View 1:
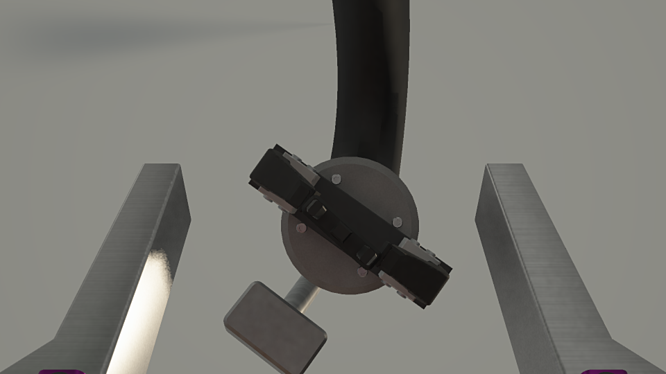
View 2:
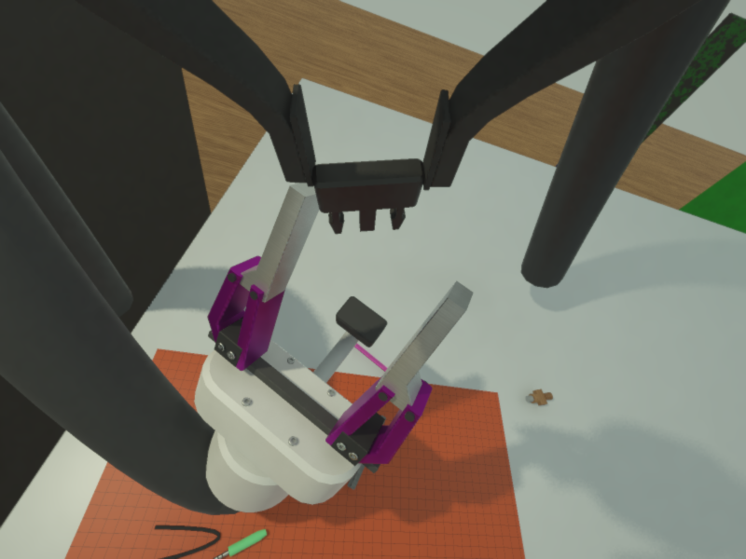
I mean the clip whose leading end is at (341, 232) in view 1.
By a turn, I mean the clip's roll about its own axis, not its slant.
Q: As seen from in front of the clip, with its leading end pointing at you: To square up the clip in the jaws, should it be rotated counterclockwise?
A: Yes
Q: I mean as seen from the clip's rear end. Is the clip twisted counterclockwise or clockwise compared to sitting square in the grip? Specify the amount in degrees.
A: 7 degrees counterclockwise
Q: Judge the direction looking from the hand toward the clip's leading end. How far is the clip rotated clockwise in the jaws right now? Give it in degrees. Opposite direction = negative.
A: -7
